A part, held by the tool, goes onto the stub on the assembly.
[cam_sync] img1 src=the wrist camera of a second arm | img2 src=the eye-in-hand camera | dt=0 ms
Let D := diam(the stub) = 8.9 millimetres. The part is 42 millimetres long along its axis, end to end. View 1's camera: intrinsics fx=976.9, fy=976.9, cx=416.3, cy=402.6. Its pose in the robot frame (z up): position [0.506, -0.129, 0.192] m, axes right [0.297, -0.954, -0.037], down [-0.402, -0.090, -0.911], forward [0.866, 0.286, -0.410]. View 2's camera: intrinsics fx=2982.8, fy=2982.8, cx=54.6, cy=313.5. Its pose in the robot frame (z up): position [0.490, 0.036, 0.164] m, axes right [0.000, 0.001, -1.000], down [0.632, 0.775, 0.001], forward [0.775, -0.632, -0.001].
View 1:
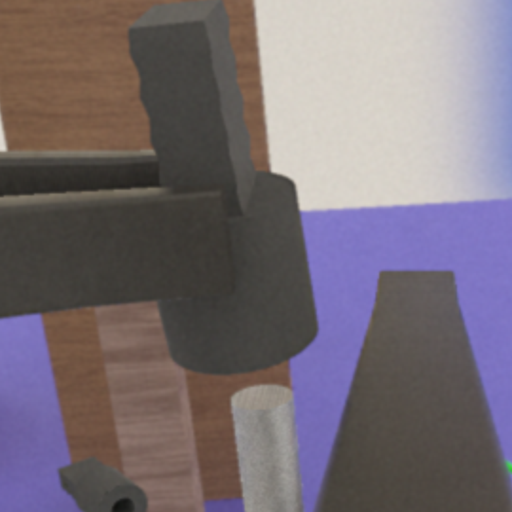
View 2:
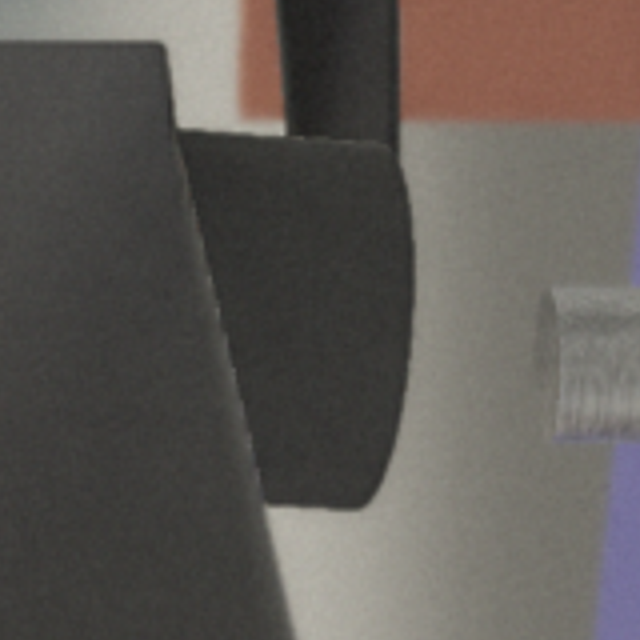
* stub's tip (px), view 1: [262, 397]
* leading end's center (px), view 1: [244, 338]
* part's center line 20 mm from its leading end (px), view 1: [215, 198]
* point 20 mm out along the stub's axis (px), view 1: [247, 261]
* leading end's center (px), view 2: [371, 328]
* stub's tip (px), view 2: [546, 365]
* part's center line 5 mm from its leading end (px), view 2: [282, 321]
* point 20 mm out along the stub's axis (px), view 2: [190, 365]
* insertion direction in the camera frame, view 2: [1.00, 0.00, 0.00]
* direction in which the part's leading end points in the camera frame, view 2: [0.99, 0.07, 0.12]
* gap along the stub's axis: 10.1 mm
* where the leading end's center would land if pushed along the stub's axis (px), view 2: [554, 328]
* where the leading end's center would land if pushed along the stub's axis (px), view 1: [252, 406]
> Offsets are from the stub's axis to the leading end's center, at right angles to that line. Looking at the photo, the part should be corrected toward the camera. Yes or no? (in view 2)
No
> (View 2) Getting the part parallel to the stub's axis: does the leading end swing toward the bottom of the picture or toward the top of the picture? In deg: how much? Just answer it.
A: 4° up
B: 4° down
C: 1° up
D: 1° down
A
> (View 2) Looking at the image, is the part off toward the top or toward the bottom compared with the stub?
It's off toward the top of the image.
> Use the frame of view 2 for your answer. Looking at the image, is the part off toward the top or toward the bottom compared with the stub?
It's off toward the top of the image.
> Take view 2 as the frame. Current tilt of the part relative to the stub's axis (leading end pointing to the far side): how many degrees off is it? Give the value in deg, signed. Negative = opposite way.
7
